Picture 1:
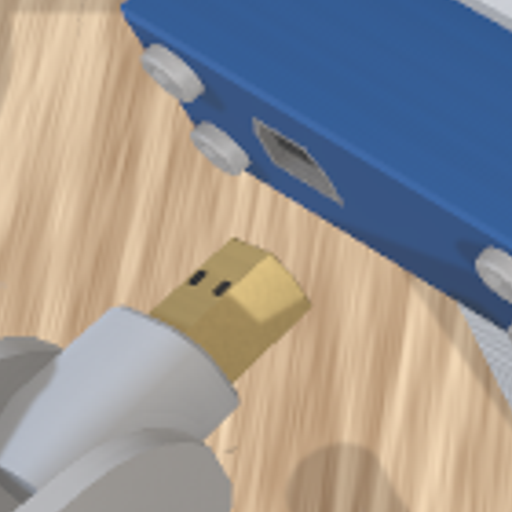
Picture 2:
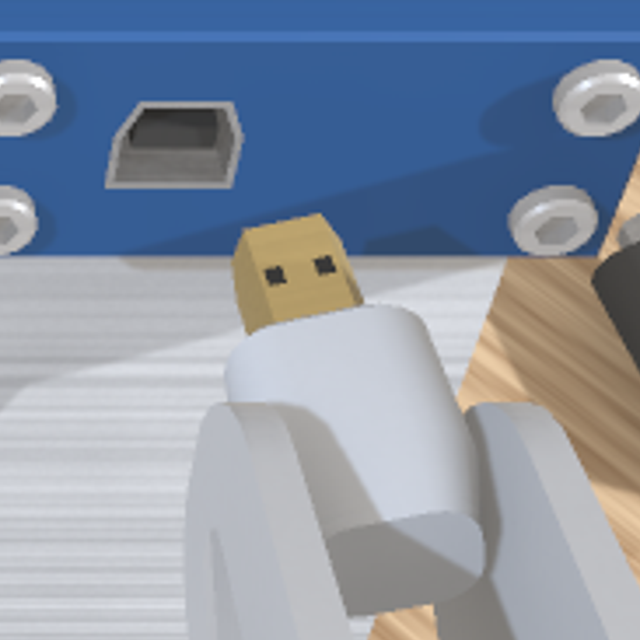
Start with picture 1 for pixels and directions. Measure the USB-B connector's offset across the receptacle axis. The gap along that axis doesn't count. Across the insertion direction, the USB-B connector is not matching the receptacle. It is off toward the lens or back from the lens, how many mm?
Toward the lens, 3 mm.

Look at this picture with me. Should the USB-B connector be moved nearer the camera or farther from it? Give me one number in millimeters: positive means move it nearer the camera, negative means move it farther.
-3 mm

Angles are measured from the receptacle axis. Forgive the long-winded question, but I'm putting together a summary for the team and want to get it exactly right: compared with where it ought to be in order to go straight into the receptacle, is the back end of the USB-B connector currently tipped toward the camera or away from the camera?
Toward

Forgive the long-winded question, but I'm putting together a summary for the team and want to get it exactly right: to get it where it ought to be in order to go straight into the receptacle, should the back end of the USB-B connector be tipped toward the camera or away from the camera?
Away

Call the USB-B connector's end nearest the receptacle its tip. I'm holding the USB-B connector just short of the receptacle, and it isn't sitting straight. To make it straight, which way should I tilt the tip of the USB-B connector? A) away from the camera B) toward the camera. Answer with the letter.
B

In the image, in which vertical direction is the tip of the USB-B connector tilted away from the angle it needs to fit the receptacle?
Down

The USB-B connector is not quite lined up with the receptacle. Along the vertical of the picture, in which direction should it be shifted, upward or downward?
Upward
